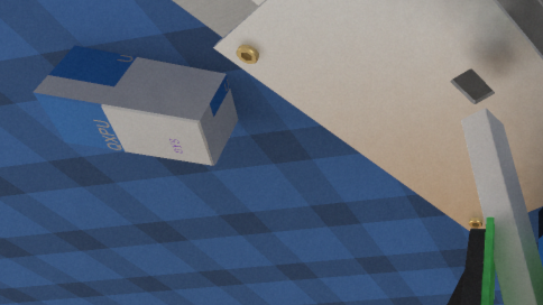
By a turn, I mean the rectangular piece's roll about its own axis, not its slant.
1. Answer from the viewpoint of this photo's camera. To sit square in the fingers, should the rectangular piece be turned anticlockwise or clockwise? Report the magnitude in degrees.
clockwise, 26°
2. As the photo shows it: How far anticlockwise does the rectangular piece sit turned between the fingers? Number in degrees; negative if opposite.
26
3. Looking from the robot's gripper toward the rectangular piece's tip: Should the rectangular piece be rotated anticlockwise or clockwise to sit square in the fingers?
clockwise
